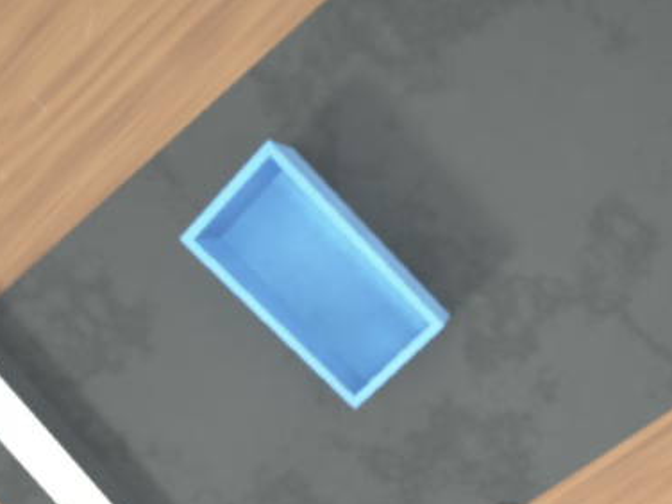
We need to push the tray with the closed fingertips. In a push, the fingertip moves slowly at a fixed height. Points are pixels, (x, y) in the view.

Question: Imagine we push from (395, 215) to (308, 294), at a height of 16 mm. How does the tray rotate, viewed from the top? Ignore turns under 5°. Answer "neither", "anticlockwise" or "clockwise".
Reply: neither
